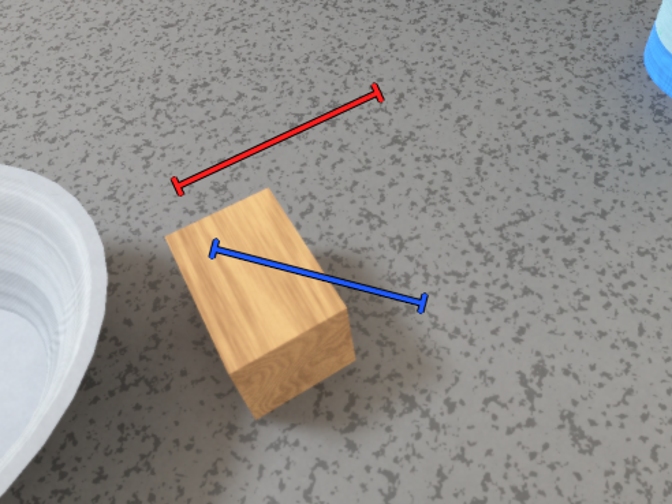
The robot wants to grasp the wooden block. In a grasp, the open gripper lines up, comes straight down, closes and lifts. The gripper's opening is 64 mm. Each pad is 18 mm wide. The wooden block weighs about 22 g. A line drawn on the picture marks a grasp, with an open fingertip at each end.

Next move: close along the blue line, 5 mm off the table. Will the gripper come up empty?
Yes.
